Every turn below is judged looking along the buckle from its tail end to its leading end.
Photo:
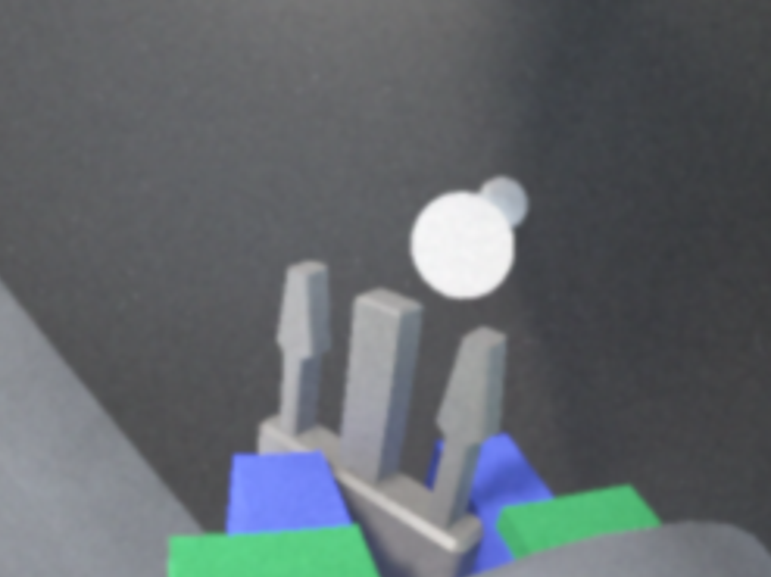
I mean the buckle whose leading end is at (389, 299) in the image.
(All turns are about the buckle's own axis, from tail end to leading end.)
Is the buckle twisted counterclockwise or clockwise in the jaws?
clockwise

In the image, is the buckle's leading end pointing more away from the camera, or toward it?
toward
